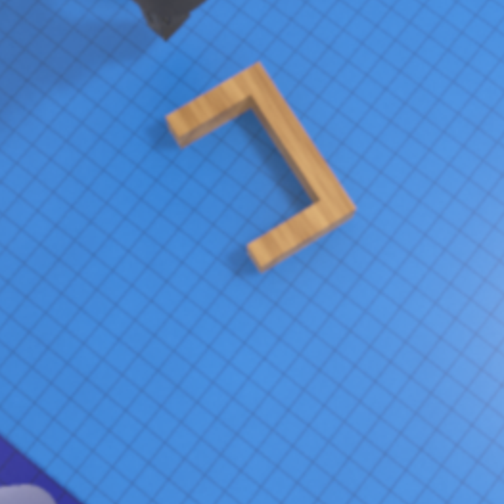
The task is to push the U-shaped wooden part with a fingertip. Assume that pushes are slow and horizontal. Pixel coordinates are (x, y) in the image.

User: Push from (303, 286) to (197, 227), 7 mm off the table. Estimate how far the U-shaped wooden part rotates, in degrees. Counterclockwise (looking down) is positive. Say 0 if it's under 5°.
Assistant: -36
